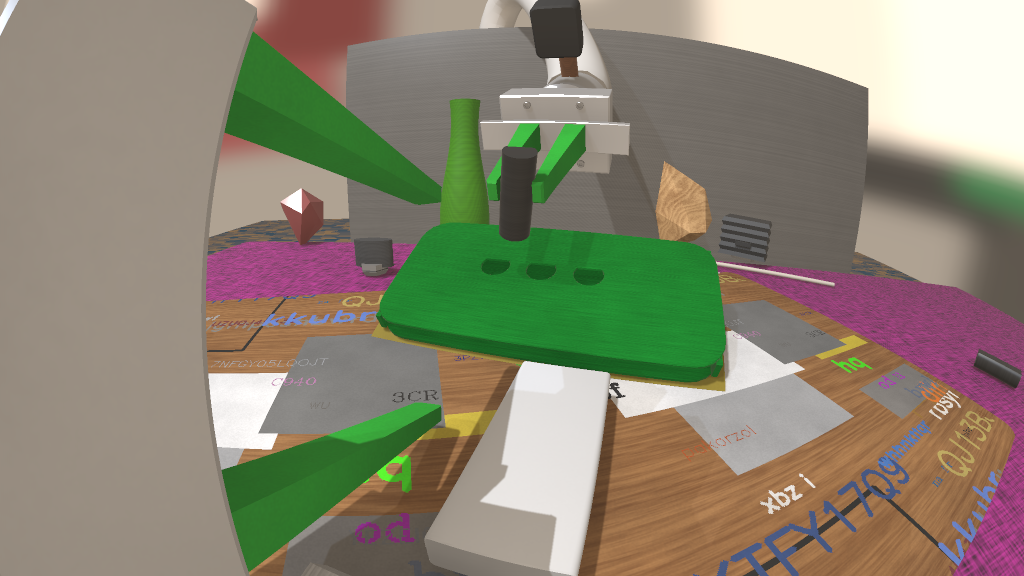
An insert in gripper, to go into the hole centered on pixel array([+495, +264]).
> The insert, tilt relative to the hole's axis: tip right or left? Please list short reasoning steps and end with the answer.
Tip at (514, 232)
30 mm back along its center line: (517, 178)
If it were straight, that would be at (506, 179)
The difference has a component of 11.3 px right
At about 2.23 px/mm, that's 11.3 / 2.23 = 5.1 mm
Its back end leans asin(5.1 / 30) = 10° that way, so its tip points left
Answer: left

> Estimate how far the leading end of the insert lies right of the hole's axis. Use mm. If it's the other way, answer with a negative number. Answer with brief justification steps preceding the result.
Tip at (514, 232), hole at (495, 264)
Gap along the axis ≈ 22.4 mm
Pushed straight in, it lands at (519, 265)
Its miss has a component of 23.3 px right
Scale that way ≈ 1.87 px/mm
Offset = 23.3 / 1.87 = 12.5 mm
Answer: 12.5

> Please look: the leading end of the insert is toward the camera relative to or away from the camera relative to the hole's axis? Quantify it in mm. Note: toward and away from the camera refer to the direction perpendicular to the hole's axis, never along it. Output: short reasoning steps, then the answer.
Tip at (514, 232), hole at (495, 264)
Gap along the axis ≈ 22.4 mm
Pushed straight in, it lands at (519, 265)
Its miss has a component of 5.2 px toward the camera
Scale that way ≈ 1.23 px/mm
Offset = 5.2 / 1.23 = 4.2 mm
Answer: toward, 4.2 mm

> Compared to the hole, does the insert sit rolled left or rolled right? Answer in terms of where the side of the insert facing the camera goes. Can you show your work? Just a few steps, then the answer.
Across its tip, its midline runs from (498, 231) to (529, 232)
Matched to the hole, that would run from (499, 228) to (529, 235)
So it's rolled about 14° right
Answer: right
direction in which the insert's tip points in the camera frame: [-0.05, 0.71, 0.70]
